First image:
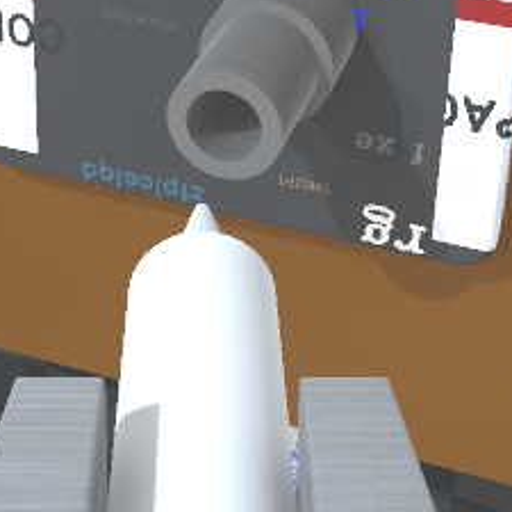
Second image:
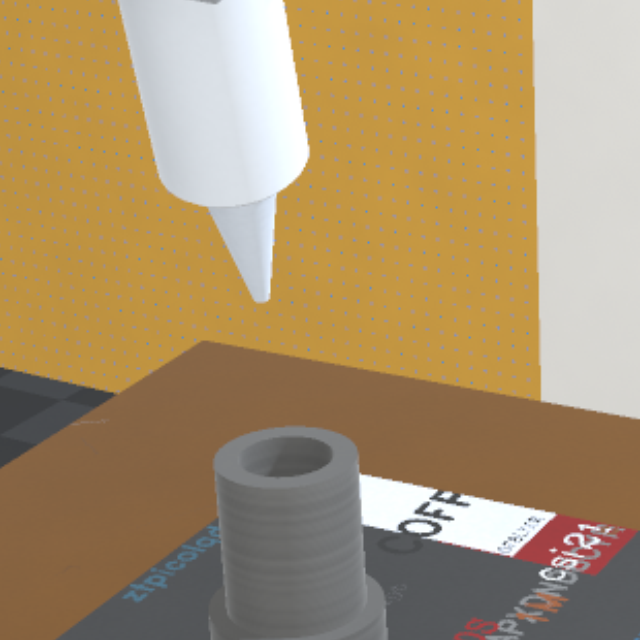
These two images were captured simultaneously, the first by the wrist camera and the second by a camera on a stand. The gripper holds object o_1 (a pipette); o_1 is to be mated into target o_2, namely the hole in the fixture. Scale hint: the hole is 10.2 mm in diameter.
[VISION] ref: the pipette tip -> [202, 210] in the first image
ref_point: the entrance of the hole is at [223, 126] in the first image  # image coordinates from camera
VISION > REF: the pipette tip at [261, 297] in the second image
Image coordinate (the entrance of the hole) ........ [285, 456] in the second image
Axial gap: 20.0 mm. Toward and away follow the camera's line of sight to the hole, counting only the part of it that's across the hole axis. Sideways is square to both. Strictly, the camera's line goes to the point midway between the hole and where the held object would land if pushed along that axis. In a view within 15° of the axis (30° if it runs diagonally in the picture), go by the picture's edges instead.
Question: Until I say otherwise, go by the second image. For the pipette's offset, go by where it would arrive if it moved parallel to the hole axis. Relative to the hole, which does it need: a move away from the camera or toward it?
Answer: away
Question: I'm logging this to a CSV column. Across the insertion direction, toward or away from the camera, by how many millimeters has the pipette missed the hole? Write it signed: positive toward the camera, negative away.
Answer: 4.1
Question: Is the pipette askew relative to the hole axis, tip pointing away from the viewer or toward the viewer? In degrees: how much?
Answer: away, 20 degrees
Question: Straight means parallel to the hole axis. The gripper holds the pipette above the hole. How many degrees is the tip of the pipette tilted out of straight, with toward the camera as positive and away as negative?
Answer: -20°
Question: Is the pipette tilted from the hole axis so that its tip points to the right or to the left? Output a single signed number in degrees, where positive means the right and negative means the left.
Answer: 5
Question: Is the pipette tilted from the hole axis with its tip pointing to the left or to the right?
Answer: right
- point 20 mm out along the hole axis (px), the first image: [167, 211]
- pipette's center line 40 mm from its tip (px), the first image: [202, 443]
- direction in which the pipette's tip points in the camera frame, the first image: [0.00, -0.30, 0.95]
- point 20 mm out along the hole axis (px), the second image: [272, 282]
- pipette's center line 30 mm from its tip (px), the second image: [212, 55]
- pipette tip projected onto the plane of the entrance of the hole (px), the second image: [275, 473]
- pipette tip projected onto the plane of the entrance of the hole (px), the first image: [255, 123]
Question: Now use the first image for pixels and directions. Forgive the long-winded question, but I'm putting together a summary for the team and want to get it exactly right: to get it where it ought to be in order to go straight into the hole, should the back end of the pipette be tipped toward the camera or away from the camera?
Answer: Away
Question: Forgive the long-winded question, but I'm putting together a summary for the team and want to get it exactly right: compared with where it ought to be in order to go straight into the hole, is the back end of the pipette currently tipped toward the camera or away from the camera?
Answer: Toward
